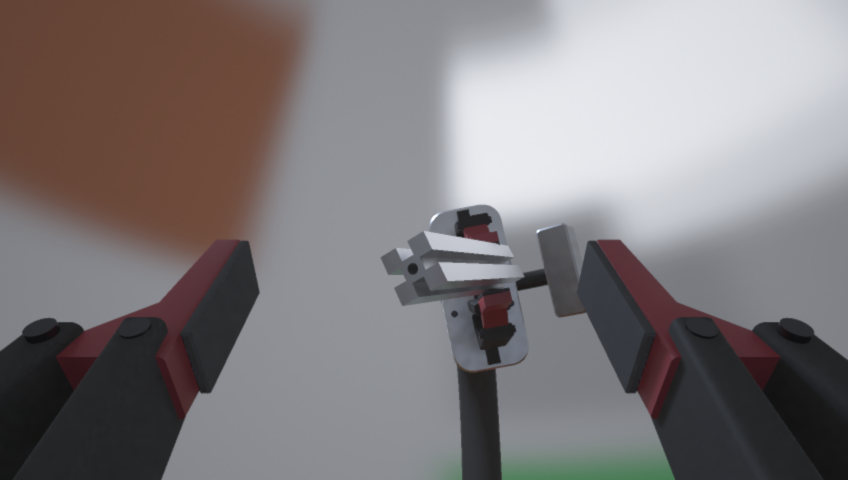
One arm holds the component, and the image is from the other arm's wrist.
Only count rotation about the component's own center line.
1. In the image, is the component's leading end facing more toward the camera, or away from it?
Toward
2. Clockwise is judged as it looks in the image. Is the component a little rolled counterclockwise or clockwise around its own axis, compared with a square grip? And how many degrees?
14 degrees counterclockwise
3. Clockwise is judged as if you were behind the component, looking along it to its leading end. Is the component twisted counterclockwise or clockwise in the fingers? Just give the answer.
Clockwise
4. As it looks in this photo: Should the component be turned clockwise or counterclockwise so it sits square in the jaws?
Clockwise
